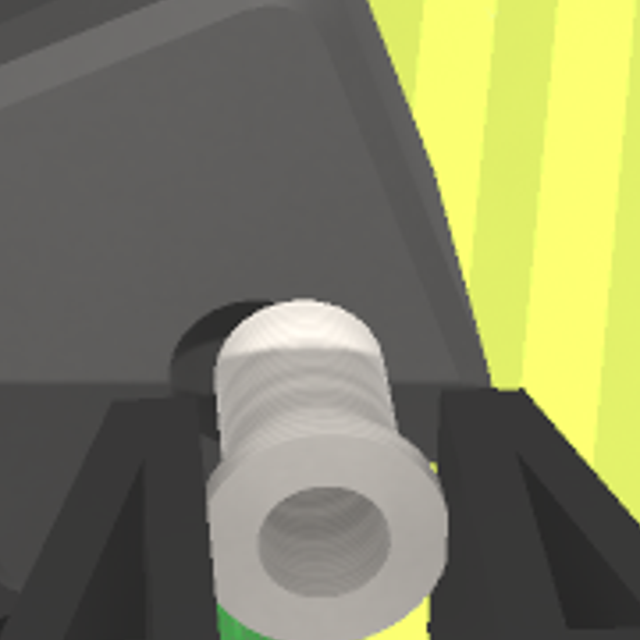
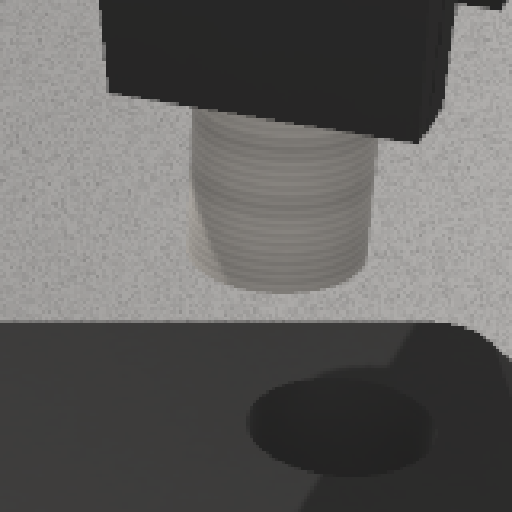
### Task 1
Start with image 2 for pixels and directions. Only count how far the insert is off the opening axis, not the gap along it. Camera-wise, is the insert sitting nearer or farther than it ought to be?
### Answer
farther
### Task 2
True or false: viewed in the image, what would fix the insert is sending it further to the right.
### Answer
True
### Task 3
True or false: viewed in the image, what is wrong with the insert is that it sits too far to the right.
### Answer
False
